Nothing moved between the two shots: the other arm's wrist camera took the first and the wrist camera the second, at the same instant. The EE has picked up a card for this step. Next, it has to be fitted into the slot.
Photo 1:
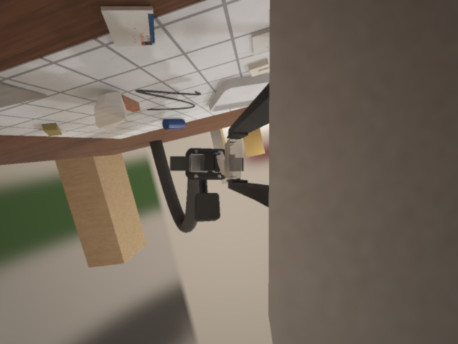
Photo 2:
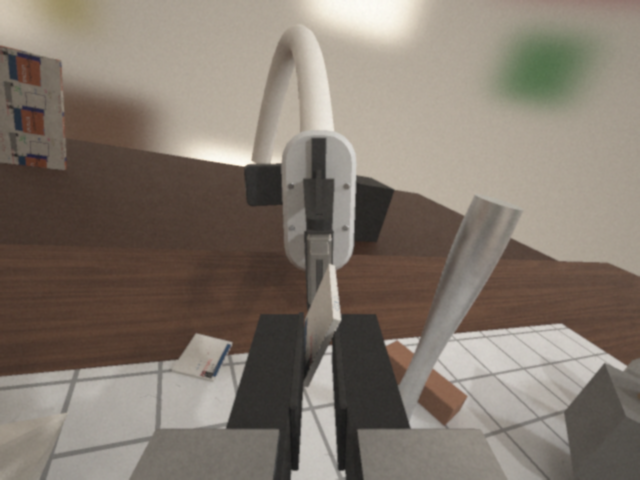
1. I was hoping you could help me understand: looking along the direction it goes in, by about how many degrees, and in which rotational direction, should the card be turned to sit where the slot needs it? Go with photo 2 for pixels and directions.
21° counterclockwise
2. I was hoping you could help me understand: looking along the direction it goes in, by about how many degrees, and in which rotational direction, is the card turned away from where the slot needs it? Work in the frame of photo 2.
21° clockwise
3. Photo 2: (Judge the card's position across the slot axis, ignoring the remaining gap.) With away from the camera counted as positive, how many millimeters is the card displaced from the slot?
-3.2 mm
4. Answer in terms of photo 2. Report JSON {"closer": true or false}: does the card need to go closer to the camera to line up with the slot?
{"closer": false}
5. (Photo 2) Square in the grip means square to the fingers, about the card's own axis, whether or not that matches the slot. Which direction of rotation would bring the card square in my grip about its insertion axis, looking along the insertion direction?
Counterclockwise
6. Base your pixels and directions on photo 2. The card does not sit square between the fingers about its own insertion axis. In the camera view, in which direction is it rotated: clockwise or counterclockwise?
Clockwise
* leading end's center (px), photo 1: [225, 163]
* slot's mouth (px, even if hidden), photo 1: [228, 159]
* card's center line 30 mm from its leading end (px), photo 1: [219, 163]
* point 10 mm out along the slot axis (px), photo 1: [225, 160]
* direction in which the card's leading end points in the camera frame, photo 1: [0.25, 0.04, -0.97]
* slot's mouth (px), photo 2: [319, 288]
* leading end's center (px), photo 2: [319, 292]
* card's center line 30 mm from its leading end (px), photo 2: [320, 349]
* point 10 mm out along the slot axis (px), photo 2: [319, 302]
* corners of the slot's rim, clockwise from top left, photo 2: [316, 259], [323, 259], [322, 315], [316, 315]
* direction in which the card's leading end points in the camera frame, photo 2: [0.00, -0.36, 0.93]
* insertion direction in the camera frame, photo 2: [0.00, -0.34, 0.94]
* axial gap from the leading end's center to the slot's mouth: 9.2 mm
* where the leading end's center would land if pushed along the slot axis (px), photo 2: [319, 281]
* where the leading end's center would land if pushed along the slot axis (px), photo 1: [228, 163]
